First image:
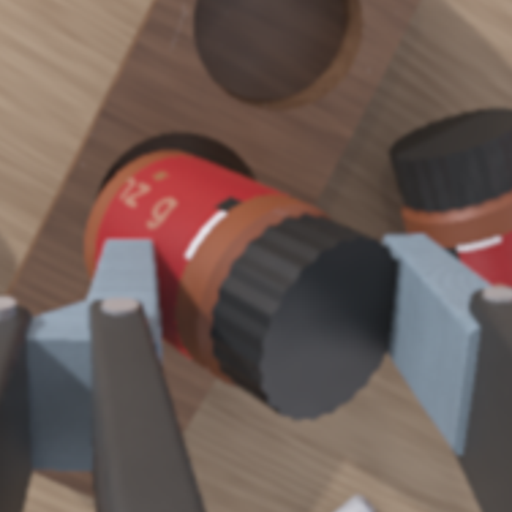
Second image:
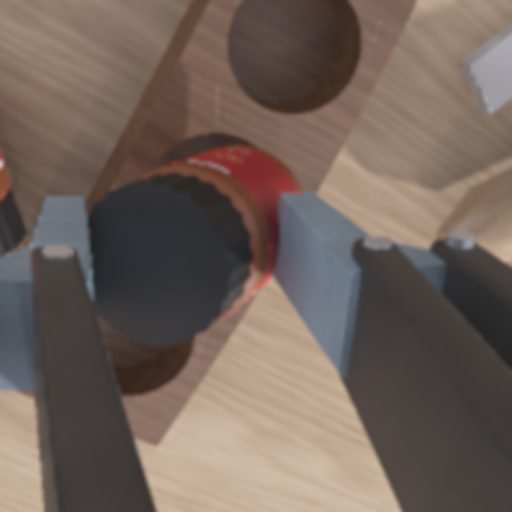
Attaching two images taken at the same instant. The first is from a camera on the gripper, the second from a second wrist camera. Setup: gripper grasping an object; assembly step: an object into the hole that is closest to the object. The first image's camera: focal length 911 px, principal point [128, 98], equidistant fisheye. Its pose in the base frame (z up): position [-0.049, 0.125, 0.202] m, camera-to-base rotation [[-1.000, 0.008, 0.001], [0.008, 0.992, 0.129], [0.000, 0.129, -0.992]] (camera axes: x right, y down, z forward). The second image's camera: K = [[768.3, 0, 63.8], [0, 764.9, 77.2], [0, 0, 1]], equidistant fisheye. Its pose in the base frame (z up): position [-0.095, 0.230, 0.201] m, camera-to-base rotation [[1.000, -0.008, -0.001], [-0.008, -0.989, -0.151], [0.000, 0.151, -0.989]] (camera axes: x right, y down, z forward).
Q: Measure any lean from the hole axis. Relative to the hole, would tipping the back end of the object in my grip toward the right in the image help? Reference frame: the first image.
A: No
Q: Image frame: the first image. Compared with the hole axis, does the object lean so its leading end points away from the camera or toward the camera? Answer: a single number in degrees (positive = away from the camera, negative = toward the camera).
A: -12
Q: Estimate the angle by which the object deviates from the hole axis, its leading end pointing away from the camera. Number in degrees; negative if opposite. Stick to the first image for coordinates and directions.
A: -12
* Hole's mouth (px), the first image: [179, 215]
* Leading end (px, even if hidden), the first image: [151, 229]
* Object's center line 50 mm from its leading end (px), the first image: [333, 329]
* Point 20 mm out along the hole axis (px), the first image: [185, 243]
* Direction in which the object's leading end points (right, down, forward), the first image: [-0.53, -0.20, 0.82]
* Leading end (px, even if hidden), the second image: [243, 211]
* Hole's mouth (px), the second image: [211, 200]
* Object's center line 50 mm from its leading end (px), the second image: [151, 265]
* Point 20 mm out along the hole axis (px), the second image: [228, 228]
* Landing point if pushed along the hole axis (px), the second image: [235, 199]
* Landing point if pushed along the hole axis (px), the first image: [150, 216]
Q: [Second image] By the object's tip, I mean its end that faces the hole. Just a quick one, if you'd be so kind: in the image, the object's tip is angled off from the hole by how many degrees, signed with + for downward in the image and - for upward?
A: +5°
